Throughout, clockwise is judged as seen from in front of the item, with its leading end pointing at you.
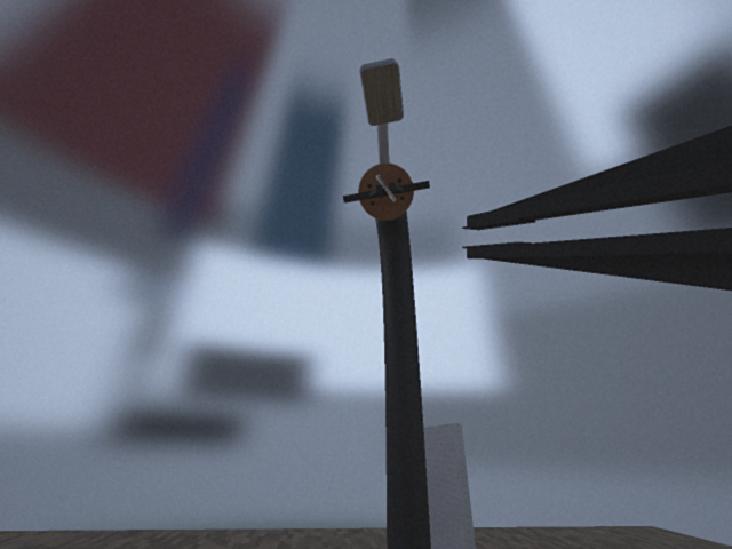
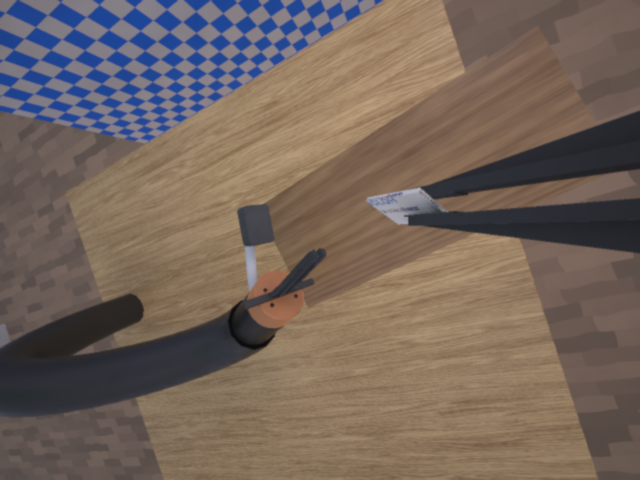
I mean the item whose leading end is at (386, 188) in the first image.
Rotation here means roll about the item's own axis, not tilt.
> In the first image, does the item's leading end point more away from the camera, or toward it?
Toward
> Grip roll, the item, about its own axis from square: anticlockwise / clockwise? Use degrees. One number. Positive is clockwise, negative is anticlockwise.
-27
